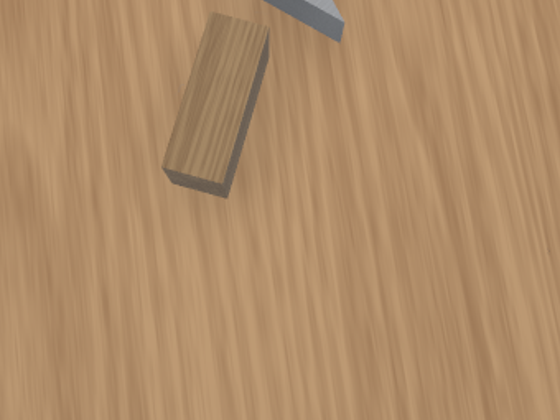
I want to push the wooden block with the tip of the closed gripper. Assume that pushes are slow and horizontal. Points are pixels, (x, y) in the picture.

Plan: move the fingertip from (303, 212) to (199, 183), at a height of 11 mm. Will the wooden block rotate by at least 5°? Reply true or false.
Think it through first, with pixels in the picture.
In the picture, it goes mostly left.
The center of mass is at (219, 107). Projected to the push's height, it's at (220, 113).
The push's line passes below the center of mass.
Pushing left, below the center of mass, turns it clockwise.
Answer: true
